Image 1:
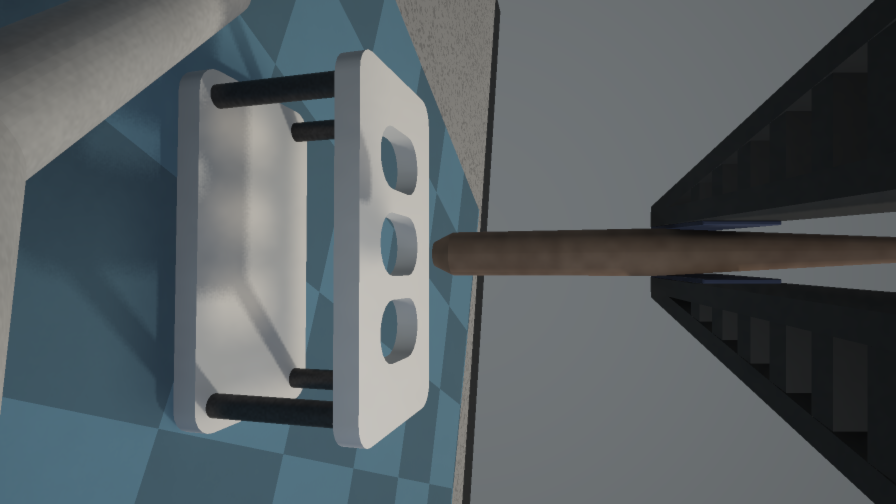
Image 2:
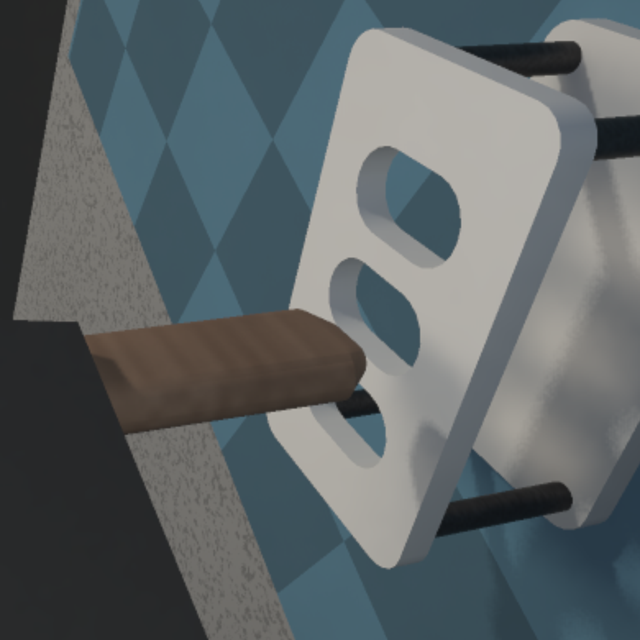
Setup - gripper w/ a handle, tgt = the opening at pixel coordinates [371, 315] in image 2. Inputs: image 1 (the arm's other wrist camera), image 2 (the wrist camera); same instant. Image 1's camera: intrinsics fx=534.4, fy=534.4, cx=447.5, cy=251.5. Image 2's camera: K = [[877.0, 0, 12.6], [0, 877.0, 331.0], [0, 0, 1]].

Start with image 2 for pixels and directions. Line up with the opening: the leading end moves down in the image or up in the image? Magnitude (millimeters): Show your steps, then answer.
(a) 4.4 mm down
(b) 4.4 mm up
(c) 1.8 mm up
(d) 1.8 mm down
Leading end at [344, 349], opening at [371, 315]
Gap along the axis ≈ 12.0 mm
Pushed straight in, it lands at [418, 339]
Its miss has a component of 30.0 px down in the image
Scale that way ≈ 6.82 px/mm
Offset = 30.0 / 6.82 = 4.4 mm
Answer: b
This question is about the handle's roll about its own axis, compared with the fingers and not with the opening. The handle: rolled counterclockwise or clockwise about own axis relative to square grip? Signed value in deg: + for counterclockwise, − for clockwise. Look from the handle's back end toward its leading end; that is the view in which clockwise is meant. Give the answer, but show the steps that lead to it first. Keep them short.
Across its leading end, its midline runs from [340, 364] to [347, 335]
Square in the fingers, that would run from [340, 364] to [347, 335]
So it's rolled about 0°
Answer: 0
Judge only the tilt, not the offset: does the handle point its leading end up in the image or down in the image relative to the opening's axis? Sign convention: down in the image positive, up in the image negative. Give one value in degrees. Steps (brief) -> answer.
Leading end at [344, 349]
30 mm back along its center line: [142, 378]
If it were straight, that would be at [142, 378]
The difference has a component of 0.7 px up in the image
At about 7.69 px/mm, that's 0.7 / 7.69 = 0.1 mm
Its back end leans asin(0.1 / 30) = 0° that way
Answer: 0
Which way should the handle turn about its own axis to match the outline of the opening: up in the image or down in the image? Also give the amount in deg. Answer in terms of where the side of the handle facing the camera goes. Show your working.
Across its leading end, its midline runs from [340, 364] to [347, 335]
Matched to the opening, that would run from [339, 363] to [348, 335]
So it's rolled about 2° up in the image
Answer: Down, 2°
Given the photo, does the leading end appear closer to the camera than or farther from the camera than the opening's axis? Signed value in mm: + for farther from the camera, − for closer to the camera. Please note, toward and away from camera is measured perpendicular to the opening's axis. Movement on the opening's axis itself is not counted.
-9.5
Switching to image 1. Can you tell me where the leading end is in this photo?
[439, 253]
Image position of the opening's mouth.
[400, 245]
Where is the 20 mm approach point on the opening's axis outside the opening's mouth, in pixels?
[490, 243]
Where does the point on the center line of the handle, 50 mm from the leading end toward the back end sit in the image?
[724, 251]
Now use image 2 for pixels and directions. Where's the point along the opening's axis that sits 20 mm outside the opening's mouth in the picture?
[253, 331]
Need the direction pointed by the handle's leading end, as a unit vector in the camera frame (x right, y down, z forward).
[0.96, -0.12, 0.24]
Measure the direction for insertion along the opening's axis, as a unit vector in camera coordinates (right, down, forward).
[0.96, -0.12, 0.23]
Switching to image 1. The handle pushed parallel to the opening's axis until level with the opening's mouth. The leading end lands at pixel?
[382, 254]
